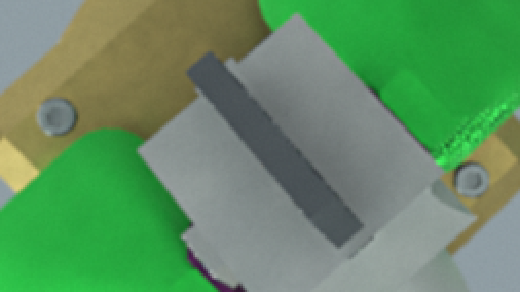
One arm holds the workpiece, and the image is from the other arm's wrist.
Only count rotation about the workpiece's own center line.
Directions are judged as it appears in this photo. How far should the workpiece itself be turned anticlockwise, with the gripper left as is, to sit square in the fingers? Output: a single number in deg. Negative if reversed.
2.2
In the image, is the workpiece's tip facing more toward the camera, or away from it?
toward
